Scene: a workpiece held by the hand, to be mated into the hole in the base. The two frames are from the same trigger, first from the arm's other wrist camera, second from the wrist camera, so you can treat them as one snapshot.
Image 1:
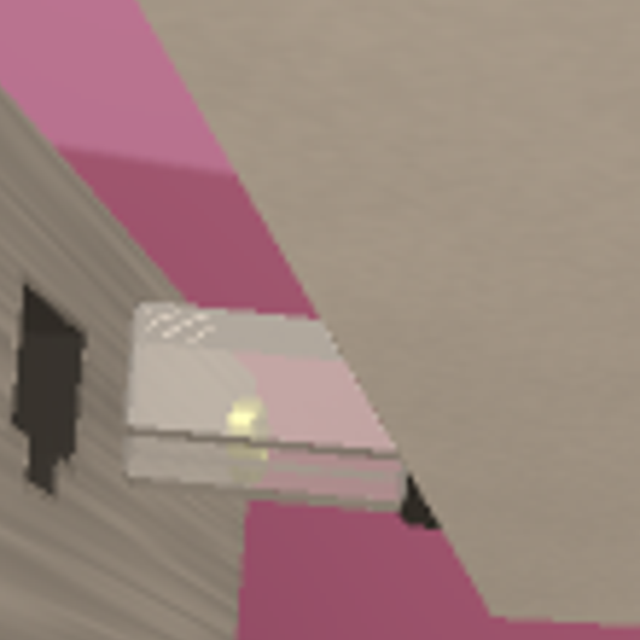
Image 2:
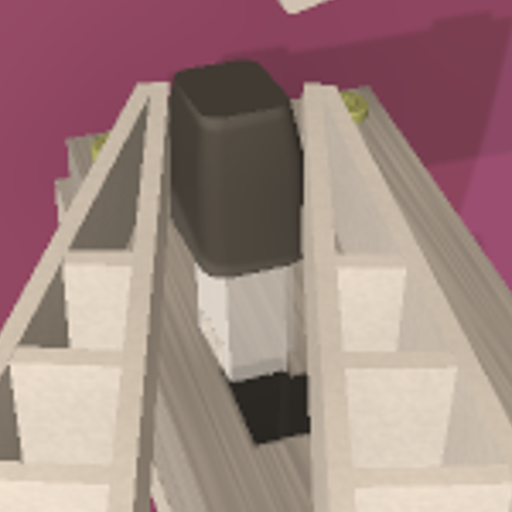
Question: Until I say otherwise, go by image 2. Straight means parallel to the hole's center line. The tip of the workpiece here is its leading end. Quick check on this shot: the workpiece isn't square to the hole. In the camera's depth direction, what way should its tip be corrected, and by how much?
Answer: Away from the camera, 10°

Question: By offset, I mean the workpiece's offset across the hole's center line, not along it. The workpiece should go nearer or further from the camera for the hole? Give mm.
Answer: Nearer, 5.2 mm.

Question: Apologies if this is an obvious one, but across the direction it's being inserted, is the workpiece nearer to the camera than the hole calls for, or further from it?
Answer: further

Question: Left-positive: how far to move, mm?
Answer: -3.1 mm

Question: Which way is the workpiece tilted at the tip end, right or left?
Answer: Right

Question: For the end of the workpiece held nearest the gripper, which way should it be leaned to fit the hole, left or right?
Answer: right
